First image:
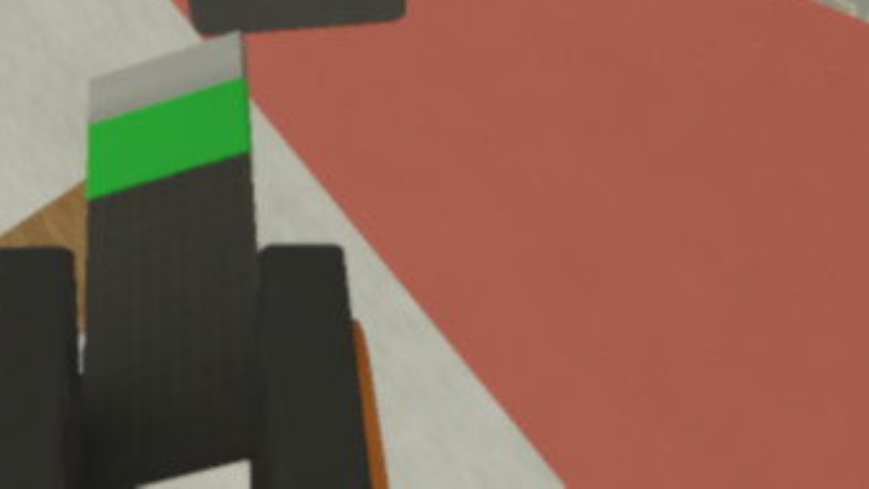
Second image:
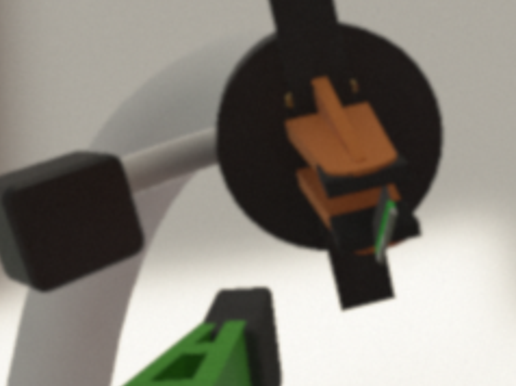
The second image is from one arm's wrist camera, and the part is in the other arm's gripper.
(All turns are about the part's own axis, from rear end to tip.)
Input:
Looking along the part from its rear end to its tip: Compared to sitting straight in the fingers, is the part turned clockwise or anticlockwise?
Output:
Anticlockwise
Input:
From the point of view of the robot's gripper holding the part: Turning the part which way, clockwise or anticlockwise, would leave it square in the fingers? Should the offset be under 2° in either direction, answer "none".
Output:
Clockwise
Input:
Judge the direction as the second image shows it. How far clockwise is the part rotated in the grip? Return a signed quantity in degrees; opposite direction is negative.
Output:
25
